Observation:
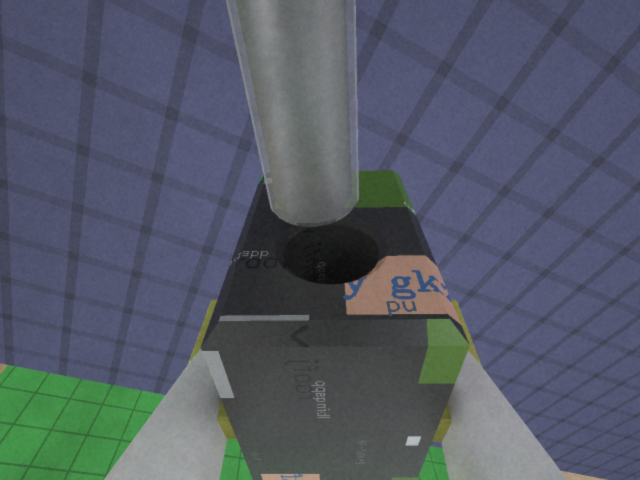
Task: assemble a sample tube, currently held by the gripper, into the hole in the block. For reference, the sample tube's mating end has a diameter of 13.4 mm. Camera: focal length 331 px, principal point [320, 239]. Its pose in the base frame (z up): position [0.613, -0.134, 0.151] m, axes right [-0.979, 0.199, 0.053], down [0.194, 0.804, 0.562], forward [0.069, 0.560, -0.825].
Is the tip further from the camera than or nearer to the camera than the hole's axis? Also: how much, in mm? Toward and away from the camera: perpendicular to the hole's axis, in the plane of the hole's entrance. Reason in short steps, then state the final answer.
Tip at [314, 202], hole at [331, 245]
Gap along the axis ≈ 4.2 mm
Pushed straight in, it lands at [315, 225]
Its miss has a component of 19.9 px further from the camera
Scale that way ≈ 3.79 px/mm
Offset = 19.9 / 3.79 = 5.3 mm
=> further, 5.3 mm
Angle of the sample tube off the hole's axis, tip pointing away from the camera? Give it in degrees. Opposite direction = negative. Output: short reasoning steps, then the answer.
Tip at [314, 202]
20 mm back along its center line: [297, 55]
If it were straight, that would be at [308, 53]
The difference has a component of 1.1 px nearer to the camera
At about 1.29 px/mm, that's 1.1 / 1.29 = 0.9 mm
Its back end leans asin(0.9 / 20) = 3° that way, so its tip points further from the camera
=> 3
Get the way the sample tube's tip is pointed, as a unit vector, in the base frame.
[0.11, 0.99, -0.08]
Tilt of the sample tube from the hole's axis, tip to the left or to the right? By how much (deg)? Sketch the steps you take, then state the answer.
Tip at [314, 202]
20 mm back along its center line: [297, 55]
If it were straight, that would be at [308, 53]
The difference has a component of 10.5 px to the left
At about 8.64 px/mm, that's 10.5 / 8.64 = 1.2 mm
Its back end leans asin(1.2 / 20) = 3° that way, so its tip points to the right
=> right, 3 degrees
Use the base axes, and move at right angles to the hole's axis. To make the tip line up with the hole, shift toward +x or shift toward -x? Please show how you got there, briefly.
Move to the right ≈ 2.3 mm, along [-0.98, 0.17, 0.04]
Move further from the camera ≈ -5.2 mm, along [-0.05, -0.03, -1.00]
x: 2.3 × -0.98 + -5.2 × -0.05 = -2.0 mm
=> -x
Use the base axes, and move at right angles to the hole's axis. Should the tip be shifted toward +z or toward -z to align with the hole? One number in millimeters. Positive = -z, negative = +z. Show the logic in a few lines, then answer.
Move to the right ≈ 2.3 mm, along [-0.98, 0.17, 0.04]
Move further from the camera ≈ -5.2 mm, along [-0.05, -0.03, -1.00]
z: 2.3 × 0.04 + -5.2 × -1.0 = 5.3 mm
=> -5.3
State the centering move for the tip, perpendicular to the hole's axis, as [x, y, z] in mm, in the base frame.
[-2.0, 0.6, 5.3]
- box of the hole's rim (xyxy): [282, 219, 380, 278]
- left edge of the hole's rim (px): [283, 246]
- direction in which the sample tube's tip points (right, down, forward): [0.09, 0.77, 0.63]
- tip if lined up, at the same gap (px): [331, 221]
